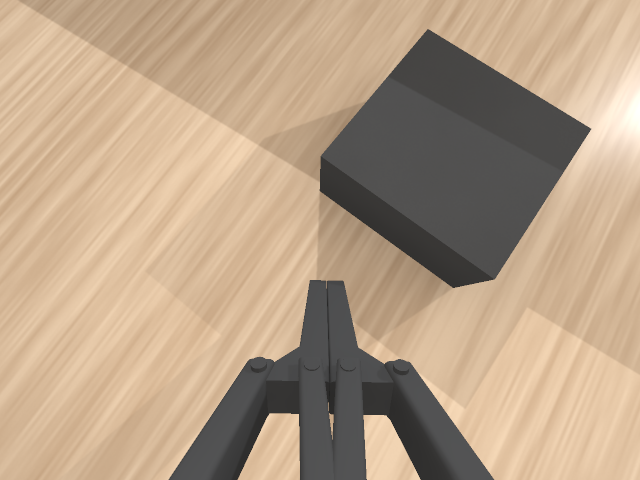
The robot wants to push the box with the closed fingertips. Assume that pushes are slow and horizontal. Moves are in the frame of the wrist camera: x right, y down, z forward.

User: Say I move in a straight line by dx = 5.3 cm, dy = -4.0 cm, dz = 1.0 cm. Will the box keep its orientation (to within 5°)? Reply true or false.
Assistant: false

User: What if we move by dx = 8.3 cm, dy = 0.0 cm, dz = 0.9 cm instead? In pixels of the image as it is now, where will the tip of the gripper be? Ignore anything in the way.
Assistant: (505, 290)

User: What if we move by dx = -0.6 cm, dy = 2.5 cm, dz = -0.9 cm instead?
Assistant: (312, 359)

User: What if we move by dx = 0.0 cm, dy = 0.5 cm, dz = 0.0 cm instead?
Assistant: (326, 305)

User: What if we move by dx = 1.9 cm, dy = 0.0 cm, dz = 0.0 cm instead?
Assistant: (370, 293)
